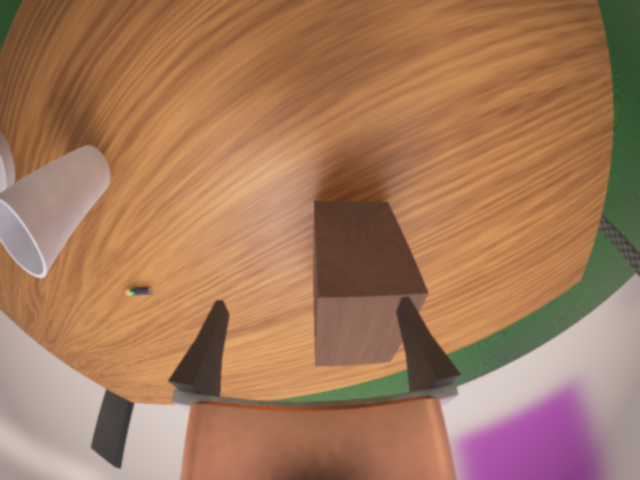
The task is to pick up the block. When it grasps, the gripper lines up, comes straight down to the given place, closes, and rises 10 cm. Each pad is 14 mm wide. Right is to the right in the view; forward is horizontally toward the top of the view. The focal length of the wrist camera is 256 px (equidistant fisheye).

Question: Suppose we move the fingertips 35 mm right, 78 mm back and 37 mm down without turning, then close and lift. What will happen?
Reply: It's held firmly, and lifts cleanly.

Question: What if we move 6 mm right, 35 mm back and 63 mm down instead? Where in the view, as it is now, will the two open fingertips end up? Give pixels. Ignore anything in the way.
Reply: [263, 268] and [377, 266]

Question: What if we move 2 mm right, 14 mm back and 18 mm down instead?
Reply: [241, 297] and [388, 294]
